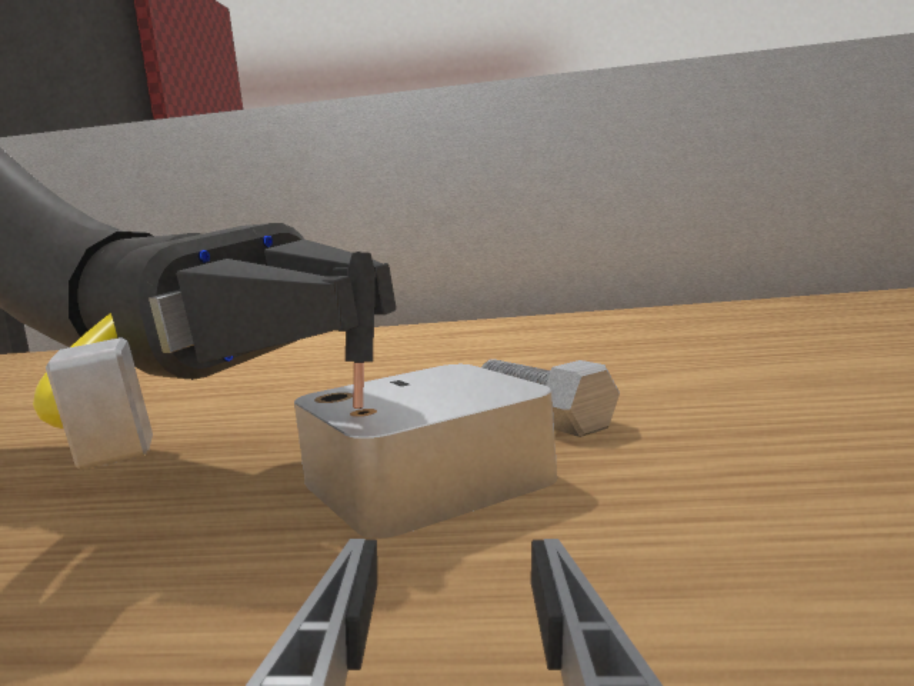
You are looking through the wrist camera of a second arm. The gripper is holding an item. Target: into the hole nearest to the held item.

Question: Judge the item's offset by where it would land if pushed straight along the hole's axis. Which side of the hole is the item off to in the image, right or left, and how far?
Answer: Left, 1.8 mm
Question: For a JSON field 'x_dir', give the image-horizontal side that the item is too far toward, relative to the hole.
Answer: left
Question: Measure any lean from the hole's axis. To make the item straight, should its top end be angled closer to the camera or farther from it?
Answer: It should be angled closer to the camera.
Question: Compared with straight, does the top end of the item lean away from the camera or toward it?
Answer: away
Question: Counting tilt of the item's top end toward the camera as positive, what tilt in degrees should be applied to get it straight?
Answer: 9°
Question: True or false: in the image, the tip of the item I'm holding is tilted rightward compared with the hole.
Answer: False
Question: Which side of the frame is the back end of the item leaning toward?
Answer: Right
